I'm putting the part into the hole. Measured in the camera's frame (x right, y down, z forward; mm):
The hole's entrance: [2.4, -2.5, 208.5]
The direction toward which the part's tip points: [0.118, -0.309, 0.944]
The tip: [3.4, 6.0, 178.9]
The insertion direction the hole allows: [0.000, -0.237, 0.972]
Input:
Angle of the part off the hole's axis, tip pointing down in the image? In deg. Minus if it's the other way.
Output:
-4
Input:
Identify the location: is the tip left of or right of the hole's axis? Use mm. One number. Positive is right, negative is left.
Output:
1
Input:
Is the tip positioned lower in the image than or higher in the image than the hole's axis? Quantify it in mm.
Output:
lower, 1 mm
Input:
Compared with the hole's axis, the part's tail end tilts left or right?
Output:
left
